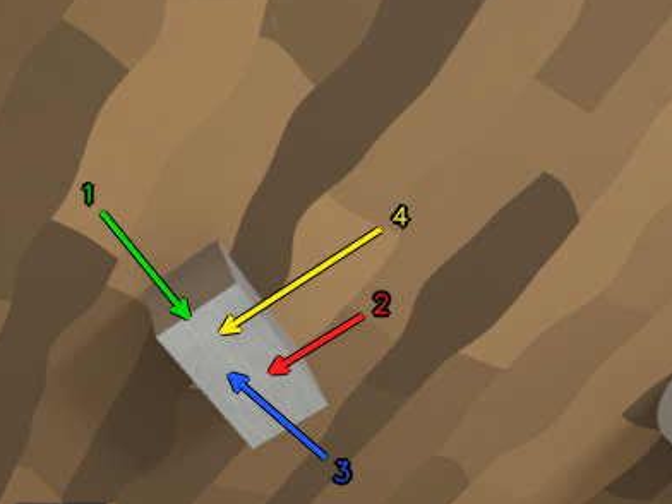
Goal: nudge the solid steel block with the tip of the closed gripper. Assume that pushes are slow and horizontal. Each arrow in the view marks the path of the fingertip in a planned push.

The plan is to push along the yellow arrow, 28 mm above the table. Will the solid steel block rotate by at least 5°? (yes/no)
yes
